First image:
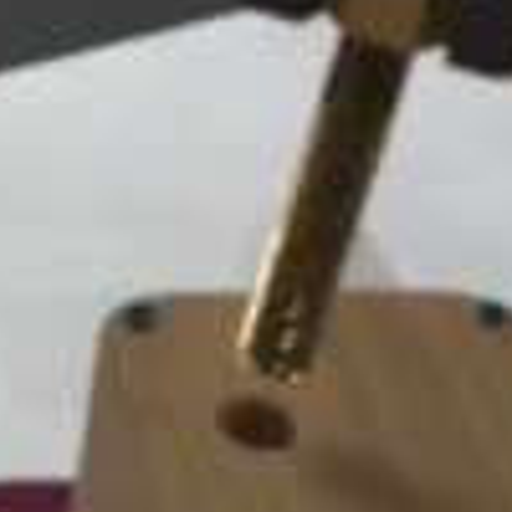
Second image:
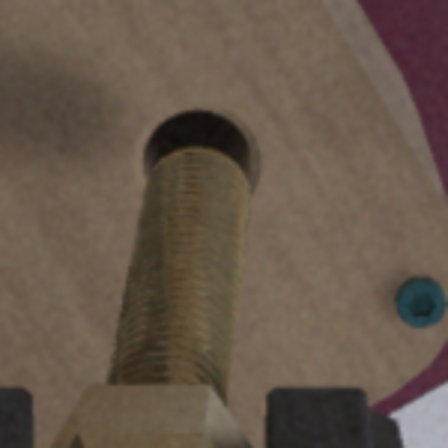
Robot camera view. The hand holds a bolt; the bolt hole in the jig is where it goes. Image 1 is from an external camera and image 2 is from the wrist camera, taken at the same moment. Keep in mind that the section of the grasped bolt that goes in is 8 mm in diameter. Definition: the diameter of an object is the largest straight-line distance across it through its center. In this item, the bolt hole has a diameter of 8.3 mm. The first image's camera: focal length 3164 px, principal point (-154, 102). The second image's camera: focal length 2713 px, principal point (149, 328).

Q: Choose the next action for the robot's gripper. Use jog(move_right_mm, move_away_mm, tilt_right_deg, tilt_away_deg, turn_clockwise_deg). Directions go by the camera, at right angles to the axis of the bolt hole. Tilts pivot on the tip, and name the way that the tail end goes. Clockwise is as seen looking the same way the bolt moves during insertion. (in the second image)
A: jog(0.1, 0.0, 5, -8, 0)
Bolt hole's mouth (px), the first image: (260, 422)
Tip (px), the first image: (272, 363)
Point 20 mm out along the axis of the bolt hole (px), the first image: (291, 264)
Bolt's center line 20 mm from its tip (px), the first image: (328, 195)
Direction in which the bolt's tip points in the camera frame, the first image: [-0.22, 0.88, 0.42]
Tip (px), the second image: (197, 195)
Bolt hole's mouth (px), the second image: (197, 164)
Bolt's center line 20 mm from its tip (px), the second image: (177, 323)
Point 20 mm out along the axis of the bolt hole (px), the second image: (202, 247)
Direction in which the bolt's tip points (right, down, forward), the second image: [0.08, -0.47, 0.88]
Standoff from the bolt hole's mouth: 7.7 mm
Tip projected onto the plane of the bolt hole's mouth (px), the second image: (196, 165)
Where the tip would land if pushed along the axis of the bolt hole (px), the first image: (261, 423)
